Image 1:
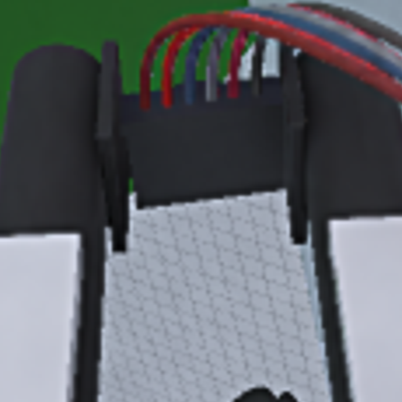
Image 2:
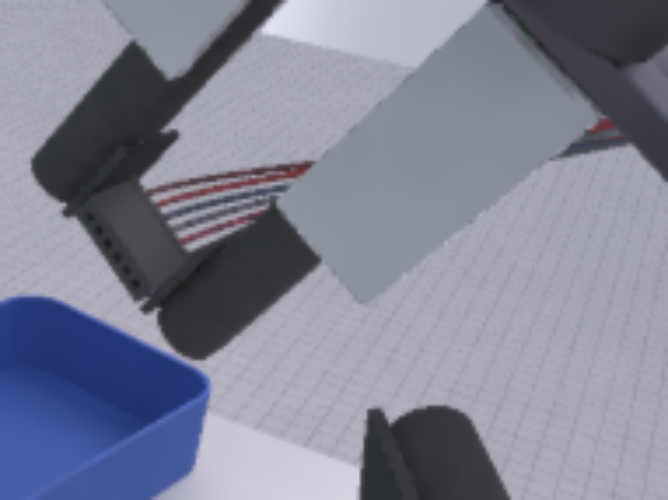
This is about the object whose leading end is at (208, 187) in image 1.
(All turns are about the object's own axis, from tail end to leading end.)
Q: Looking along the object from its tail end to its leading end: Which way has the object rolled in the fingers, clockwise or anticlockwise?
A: Anticlockwise
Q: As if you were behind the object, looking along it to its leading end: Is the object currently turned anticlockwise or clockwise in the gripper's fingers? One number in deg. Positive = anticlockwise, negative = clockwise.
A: 6
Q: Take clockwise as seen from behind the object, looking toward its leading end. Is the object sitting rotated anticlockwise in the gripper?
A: Yes
